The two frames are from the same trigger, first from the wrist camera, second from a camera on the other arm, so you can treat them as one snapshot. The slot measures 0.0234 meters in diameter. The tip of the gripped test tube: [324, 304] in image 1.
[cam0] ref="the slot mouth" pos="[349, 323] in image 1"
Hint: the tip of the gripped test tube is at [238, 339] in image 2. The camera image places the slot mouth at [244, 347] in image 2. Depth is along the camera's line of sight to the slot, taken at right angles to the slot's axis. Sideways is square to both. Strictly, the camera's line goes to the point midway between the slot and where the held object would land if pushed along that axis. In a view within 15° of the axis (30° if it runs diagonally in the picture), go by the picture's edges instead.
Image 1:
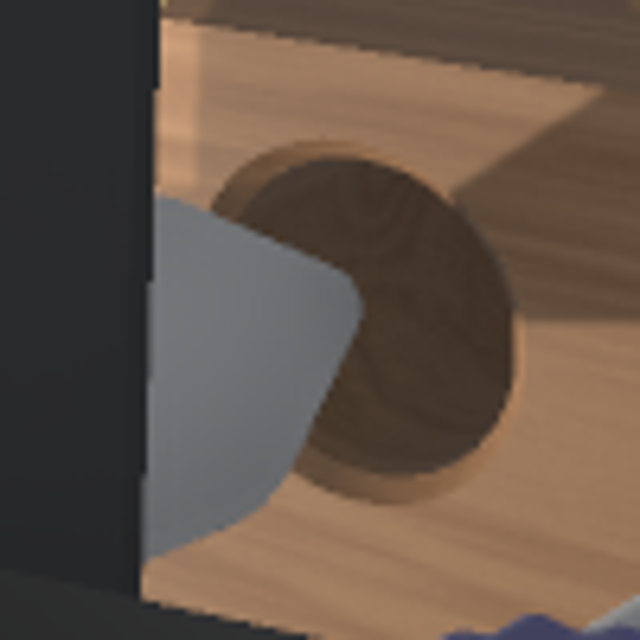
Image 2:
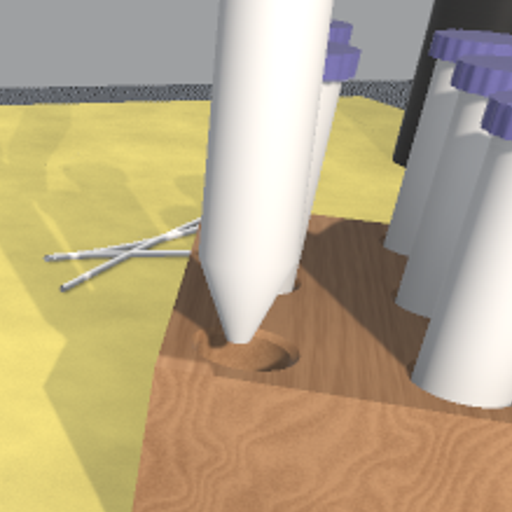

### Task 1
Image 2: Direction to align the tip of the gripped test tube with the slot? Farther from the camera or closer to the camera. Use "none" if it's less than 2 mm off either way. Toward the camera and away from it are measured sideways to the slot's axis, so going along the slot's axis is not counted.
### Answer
none
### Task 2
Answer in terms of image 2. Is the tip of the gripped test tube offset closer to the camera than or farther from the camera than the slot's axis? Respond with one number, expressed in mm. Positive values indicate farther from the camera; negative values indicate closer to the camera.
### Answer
-1
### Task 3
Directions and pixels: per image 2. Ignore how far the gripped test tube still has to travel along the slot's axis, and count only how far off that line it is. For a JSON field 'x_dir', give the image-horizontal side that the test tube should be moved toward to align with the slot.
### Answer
right
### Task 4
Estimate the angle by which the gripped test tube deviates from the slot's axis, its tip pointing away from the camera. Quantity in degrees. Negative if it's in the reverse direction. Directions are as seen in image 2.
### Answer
-2.9
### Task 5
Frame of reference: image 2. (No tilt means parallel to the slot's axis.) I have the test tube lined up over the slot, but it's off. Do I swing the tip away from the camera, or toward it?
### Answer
Away from the camera.
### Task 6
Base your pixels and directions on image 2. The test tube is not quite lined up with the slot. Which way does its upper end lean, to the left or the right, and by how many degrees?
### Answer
To the left, 5.3°
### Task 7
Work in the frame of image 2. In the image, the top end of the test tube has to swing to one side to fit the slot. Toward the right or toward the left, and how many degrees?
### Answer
Toward the right, 5.3°
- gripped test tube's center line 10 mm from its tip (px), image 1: [242, 332]
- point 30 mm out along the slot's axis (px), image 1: [70, 451]
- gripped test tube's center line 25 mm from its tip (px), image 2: [249, 236]
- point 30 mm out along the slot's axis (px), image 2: [270, 226]
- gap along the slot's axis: 2 mm
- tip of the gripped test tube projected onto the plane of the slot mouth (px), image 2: [237, 347]
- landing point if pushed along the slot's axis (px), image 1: [341, 296]
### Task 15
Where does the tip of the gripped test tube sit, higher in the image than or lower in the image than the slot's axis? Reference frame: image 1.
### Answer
higher
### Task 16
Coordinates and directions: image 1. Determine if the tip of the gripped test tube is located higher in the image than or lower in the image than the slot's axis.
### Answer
higher
